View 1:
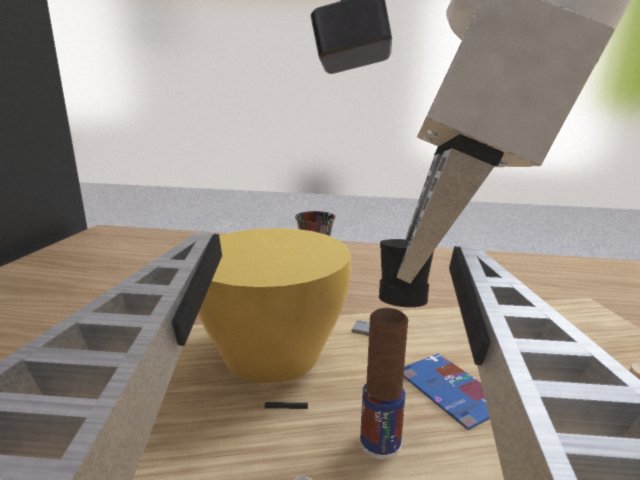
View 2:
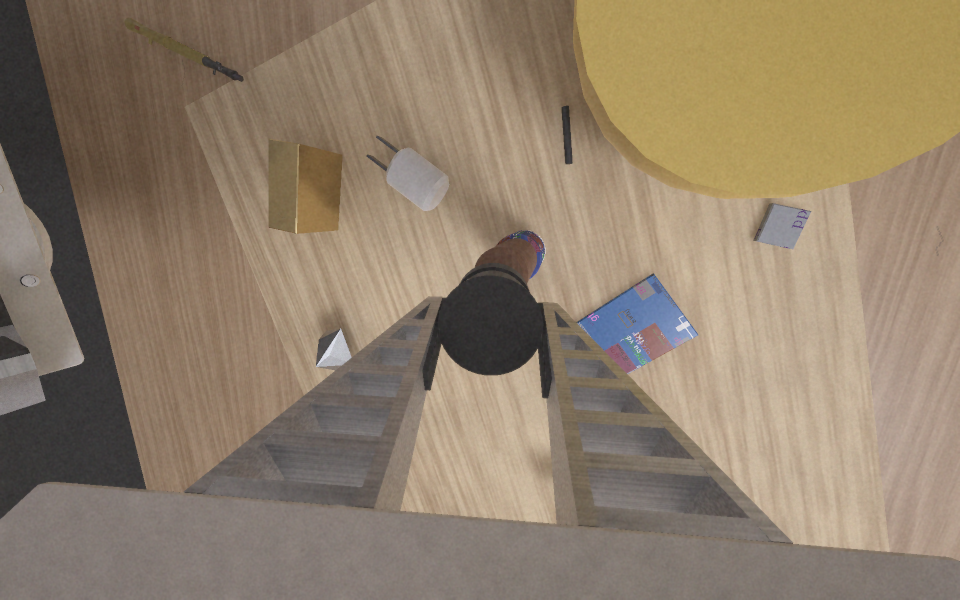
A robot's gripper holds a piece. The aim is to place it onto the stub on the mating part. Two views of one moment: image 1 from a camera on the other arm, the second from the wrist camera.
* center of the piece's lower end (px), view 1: (402, 299)
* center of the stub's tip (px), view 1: (389, 315)
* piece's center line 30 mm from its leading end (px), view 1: (406, 246)
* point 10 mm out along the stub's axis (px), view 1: (390, 299)
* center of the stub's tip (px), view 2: (499, 275)
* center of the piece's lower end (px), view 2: (493, 299)
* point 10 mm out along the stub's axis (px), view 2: (494, 280)
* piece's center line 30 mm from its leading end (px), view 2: (490, 325)
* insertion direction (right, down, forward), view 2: [0.22, -0.24, 0.95]
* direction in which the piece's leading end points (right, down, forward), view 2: [0.06, -0.25, 0.97]
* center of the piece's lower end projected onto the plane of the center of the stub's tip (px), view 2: (498, 292)
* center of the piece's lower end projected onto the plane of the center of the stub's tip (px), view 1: (401, 316)
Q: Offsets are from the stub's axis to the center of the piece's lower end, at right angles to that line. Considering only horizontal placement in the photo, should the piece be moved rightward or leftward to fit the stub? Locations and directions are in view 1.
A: It should be moved leftward.
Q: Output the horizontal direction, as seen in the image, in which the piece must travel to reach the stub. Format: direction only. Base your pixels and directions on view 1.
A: left
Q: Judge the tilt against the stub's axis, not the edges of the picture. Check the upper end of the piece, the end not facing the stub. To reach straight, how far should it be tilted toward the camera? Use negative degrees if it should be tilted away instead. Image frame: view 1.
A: 9°
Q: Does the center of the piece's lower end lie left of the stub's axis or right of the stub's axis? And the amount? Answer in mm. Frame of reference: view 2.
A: left, 0.5 mm
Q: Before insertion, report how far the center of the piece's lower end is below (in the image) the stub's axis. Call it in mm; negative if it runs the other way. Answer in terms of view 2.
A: +6.9
